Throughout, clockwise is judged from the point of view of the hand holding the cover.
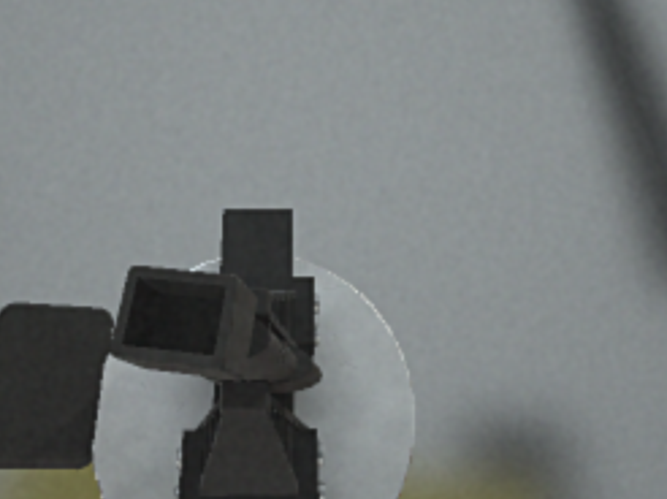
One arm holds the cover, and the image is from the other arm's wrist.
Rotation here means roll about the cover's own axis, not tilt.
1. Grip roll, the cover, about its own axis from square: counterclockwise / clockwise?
counterclockwise
